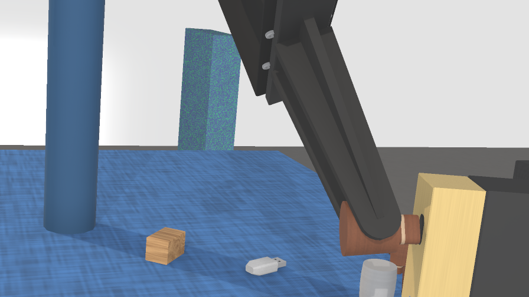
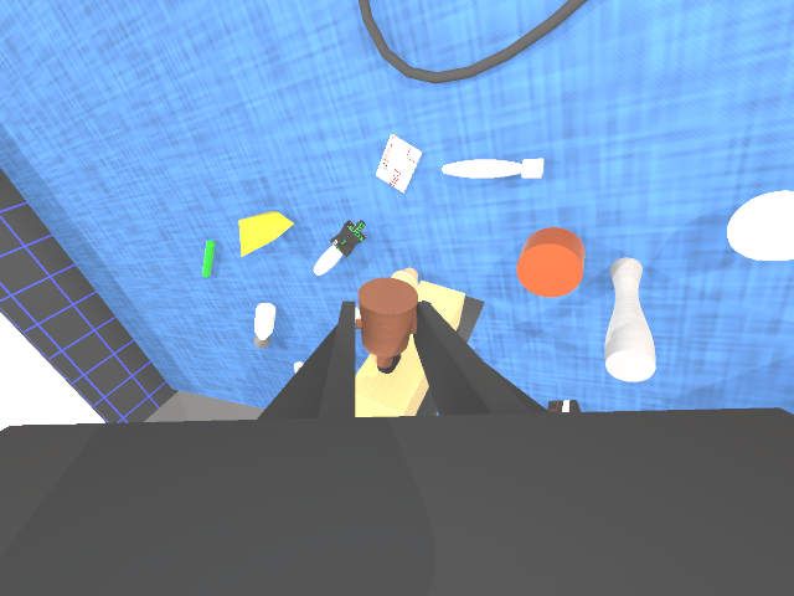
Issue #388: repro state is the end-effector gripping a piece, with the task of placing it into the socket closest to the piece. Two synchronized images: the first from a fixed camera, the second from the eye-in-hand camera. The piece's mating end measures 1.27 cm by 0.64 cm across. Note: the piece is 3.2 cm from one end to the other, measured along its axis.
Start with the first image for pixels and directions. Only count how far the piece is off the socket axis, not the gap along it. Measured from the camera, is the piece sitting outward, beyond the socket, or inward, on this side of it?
Inward
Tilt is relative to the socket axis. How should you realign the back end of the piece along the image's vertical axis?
Tilt it up
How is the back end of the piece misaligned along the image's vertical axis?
Tilted down
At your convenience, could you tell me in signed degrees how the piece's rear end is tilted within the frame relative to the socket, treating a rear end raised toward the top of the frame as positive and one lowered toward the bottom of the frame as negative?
-3°
